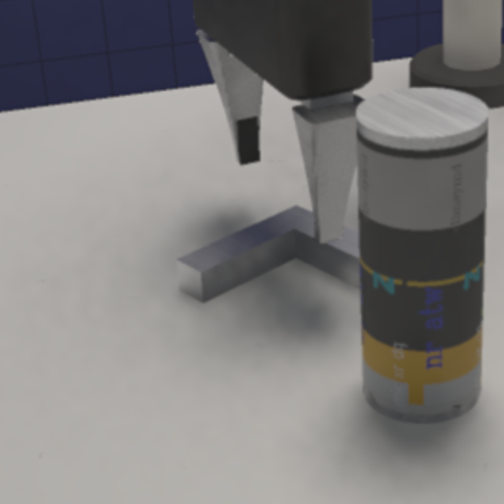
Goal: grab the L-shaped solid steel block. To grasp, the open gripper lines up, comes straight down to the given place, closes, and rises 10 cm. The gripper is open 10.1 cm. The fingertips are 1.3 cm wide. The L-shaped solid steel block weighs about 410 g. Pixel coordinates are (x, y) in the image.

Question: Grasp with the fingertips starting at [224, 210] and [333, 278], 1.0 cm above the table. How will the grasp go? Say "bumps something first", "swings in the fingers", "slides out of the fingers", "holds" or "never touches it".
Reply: holds
